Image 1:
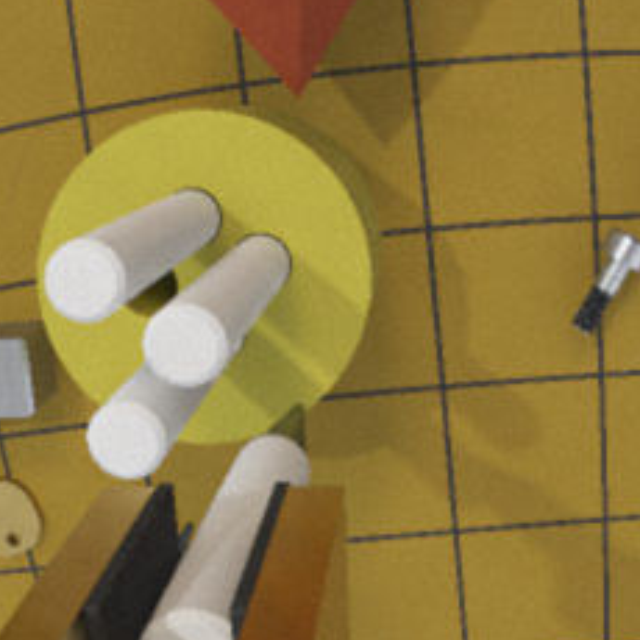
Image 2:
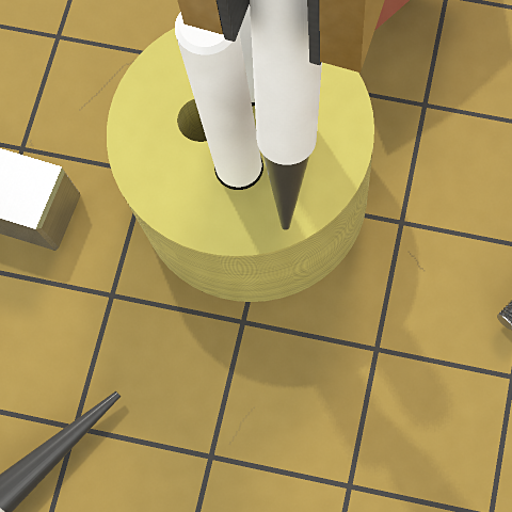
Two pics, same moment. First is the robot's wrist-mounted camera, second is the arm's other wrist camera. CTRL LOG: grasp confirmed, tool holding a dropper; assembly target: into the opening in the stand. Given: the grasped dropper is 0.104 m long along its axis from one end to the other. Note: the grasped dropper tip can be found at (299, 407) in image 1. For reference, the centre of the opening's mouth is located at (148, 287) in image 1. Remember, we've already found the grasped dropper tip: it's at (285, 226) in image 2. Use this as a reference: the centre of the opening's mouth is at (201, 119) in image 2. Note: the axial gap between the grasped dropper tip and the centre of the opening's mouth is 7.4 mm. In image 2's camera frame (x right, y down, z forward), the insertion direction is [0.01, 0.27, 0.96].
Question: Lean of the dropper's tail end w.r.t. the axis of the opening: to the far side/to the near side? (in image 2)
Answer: Far side

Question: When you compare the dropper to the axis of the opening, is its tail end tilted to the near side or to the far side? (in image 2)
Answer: Far side

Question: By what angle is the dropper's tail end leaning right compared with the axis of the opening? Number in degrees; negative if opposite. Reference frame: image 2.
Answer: 4
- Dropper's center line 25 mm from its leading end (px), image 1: (284, 442)
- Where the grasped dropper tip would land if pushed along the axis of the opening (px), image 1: (304, 396)

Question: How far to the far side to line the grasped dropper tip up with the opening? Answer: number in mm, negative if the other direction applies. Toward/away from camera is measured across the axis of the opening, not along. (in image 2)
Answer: 34.4

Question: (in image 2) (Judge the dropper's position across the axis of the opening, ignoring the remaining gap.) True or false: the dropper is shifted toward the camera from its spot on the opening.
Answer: True
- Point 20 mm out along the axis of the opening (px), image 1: (118, 309)
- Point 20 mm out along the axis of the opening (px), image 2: (189, 79)
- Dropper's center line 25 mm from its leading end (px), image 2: (286, 177)
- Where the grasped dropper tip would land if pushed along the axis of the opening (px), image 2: (287, 236)

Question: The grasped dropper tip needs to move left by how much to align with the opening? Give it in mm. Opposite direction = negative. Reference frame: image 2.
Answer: 13.8

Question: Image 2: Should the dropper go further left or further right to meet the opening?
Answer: left
